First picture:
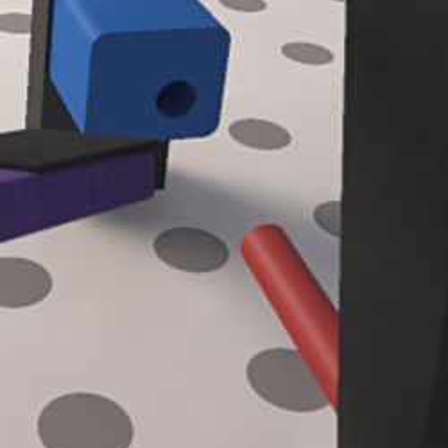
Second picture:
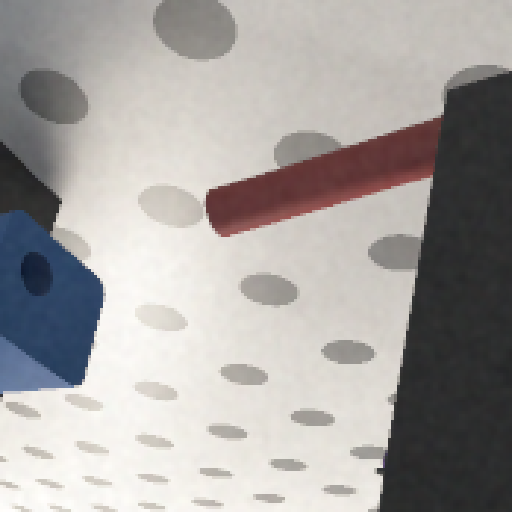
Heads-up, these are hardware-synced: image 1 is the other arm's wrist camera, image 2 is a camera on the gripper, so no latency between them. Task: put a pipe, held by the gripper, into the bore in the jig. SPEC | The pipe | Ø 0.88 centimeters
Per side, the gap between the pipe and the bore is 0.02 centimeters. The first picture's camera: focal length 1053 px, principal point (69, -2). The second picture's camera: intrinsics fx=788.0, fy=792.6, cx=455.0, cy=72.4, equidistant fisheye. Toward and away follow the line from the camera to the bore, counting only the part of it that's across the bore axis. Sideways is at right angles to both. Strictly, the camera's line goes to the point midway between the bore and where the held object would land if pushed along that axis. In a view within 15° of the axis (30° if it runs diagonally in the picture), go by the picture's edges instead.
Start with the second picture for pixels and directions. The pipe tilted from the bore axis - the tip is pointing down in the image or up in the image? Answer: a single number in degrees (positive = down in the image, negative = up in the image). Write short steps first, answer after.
Tip at (218, 213)
30 mm back along its center line: (371, 166)
If it were straight, that would be at (370, 174)
The difference has a component of 7.1 px up in the image
At about 6.09 px/mm, that's 7.1 / 6.09 = 1.2 mm
Its tail end leans asin(1.2 / 30) = 2° that way, so its tip points down in the image
So: 2
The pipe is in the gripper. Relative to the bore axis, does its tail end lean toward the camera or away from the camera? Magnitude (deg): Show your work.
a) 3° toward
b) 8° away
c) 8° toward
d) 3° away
Tip at (218, 213)
30 mm back along its center line: (371, 166)
If it were straight, that would be at (370, 174)
The difference has a component of 3.1 px away from the camera
At about 2.08 px/mm, that's 3.1 / 2.08 = 1.5 mm
Its tail end leans asin(1.5 / 30) = 3° that way, so its tip points toward the camera
So: d
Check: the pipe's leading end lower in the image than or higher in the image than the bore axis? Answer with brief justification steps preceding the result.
Tip at (218, 213), bore at (36, 274)
Gap along the axis ≈ 45.5 mm
Pushed straight in, it lands at (43, 255)
Its miss has a component of 16.8 px up in the image
Scale that way ≈ 4.92 px/mm
Offset = 16.8 / 4.92 = 3.4 mm
So: Higher
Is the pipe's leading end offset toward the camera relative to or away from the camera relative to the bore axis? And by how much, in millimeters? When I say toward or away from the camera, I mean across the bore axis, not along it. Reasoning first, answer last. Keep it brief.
The second picture: tip at (218, 213), bore at (36, 274)
The first picture: tip at (262, 243), bore at (176, 99)
Let g be the gap along the axis, d the offset away from the second picture's camera, and s the offset downward in the second picture
s ≈ -3.4 mm
In the second picture it looks 34.2 mm out along the axis: 0.7 g + 0.71 d + 0.01 s = 34.2
In the first picture it looks -3.1 mm across the axis (right is positive): -1.0 d - 0.07 s = -3.1
Solving: g = 45.5 mm, d = 3.3 mm
So: Away, 3.3 mm
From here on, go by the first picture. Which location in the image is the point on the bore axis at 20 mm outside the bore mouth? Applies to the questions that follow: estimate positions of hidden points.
(211, 147)
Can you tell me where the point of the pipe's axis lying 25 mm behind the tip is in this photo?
(327, 345)
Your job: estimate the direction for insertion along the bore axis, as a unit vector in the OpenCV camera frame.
[-0.27, -0.39, 0.88]
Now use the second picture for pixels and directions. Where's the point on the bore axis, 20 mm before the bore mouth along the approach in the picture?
(106, 258)
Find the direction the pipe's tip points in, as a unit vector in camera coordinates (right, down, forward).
[-0.94, 0.31, 0.16]
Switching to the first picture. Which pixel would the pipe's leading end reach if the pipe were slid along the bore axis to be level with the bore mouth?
(173, 119)
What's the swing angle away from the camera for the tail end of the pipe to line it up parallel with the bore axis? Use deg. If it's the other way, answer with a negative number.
-2
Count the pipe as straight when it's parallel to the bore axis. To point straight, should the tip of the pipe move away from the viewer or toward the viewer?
away
